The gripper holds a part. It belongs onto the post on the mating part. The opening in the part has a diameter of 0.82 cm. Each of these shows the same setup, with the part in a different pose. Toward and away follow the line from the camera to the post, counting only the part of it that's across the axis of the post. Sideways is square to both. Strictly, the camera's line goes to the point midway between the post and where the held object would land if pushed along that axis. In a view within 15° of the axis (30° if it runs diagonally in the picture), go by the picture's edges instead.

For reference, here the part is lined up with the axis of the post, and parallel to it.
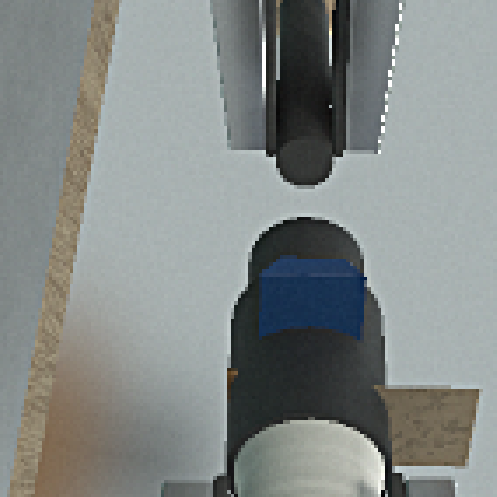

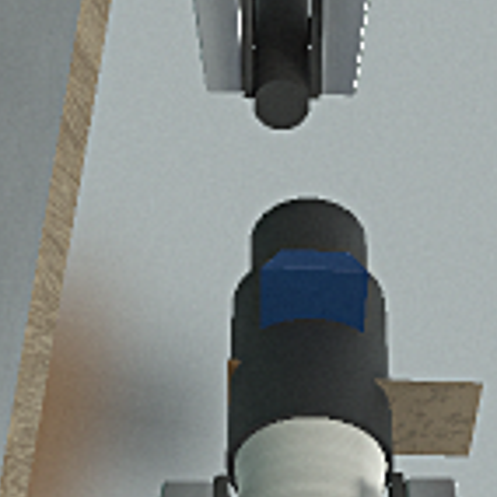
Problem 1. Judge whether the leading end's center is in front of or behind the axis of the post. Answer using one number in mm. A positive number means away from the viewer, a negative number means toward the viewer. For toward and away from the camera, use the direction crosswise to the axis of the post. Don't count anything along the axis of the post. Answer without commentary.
0.2

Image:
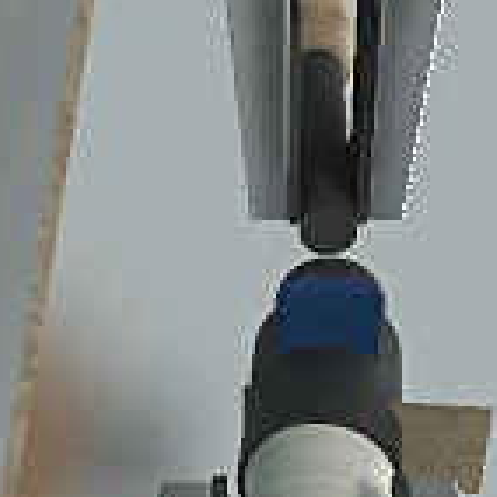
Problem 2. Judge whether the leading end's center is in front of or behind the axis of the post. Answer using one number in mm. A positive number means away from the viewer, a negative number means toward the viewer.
2.0

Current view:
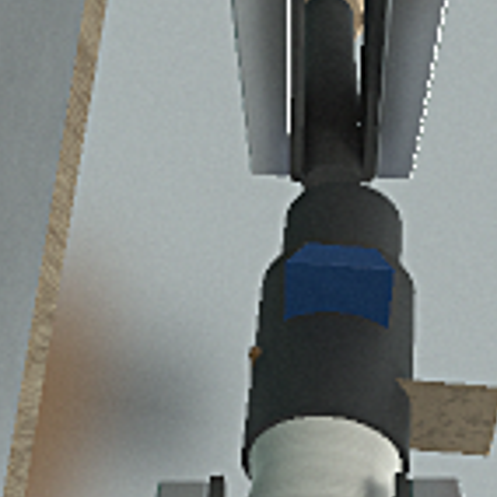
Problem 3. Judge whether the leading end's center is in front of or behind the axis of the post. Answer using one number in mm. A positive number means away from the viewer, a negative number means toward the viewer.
-0.9

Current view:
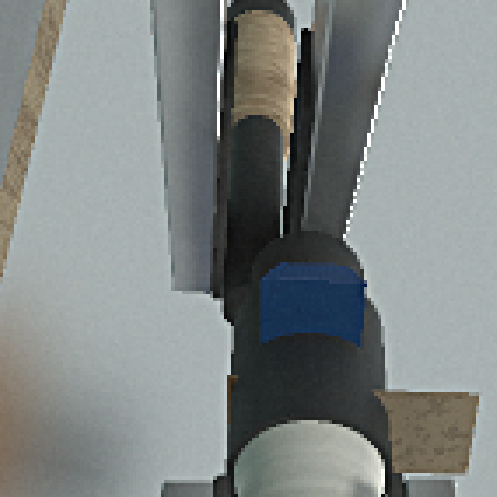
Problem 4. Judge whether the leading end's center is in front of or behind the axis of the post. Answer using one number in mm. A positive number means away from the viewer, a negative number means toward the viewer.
-5.3

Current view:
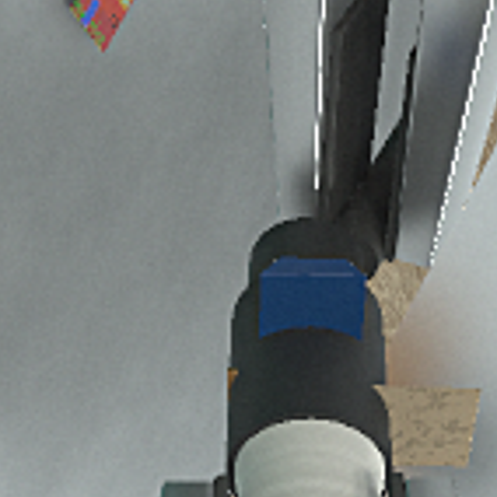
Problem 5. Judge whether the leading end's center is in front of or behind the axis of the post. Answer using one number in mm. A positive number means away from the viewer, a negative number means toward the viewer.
2.3

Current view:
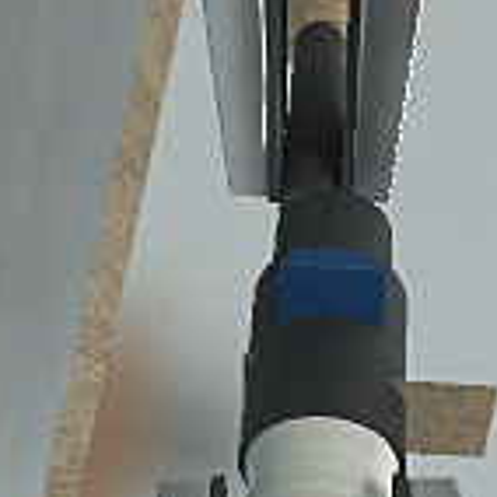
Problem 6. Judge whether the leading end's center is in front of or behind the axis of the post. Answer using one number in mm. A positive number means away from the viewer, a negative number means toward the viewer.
-1.3

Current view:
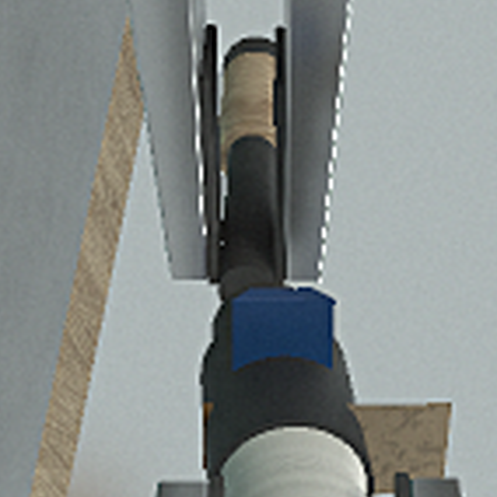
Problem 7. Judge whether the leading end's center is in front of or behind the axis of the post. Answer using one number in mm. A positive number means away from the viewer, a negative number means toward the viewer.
-1.5
